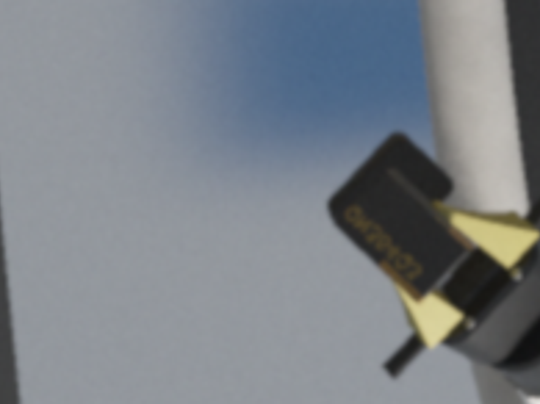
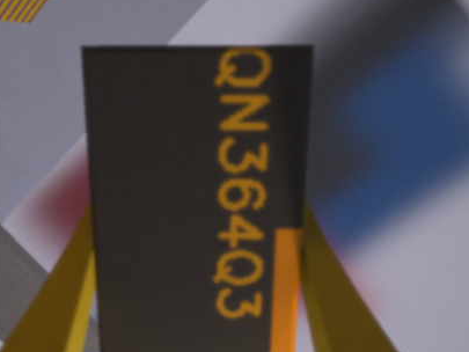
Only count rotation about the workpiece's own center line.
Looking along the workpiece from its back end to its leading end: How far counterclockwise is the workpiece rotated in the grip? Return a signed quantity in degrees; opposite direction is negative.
0
